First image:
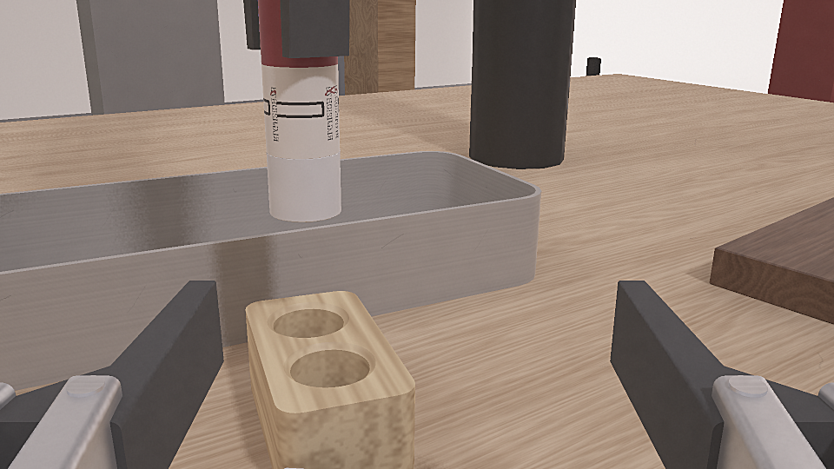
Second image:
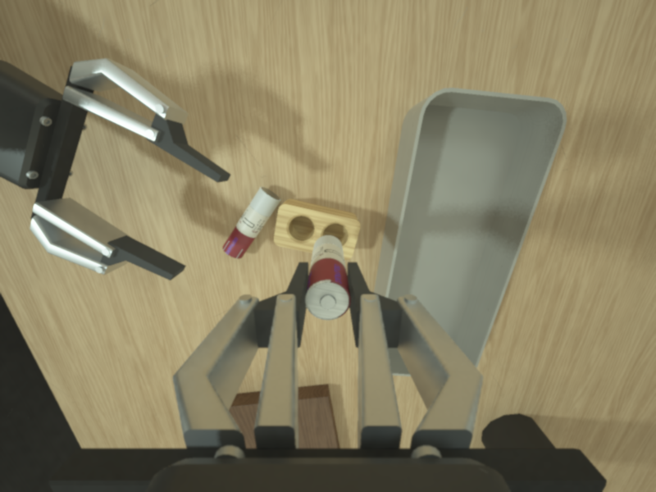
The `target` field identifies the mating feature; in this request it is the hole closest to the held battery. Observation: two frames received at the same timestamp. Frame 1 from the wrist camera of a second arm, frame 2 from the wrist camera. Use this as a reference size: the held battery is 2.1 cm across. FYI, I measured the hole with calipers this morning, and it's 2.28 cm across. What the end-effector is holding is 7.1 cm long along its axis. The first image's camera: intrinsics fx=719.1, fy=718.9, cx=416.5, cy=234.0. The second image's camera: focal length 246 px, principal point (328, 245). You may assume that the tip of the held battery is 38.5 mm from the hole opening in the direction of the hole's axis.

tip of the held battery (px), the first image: (305, 211)
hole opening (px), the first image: (308, 319)
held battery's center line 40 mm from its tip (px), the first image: (300, 75)
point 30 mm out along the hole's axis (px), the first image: (305, 231)
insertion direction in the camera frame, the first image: [-0.01, 0.94, 0.33]
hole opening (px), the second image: (335, 236)
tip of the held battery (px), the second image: (327, 248)
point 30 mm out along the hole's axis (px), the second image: (336, 248)
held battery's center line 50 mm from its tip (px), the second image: (327, 280)
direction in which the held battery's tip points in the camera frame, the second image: [0.00, -0.33, 0.94]
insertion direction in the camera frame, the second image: [0.00, -0.33, 0.94]
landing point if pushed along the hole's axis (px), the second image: (327, 233)
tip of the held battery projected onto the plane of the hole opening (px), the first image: (310, 328)
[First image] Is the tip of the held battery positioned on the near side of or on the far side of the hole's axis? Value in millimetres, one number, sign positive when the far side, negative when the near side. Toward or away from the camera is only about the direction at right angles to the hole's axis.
-7
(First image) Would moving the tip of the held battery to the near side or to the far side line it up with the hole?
far side
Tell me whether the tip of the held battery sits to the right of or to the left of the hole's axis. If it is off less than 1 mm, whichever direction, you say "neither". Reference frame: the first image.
neither
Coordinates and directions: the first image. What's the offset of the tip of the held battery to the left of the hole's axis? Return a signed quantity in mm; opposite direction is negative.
0
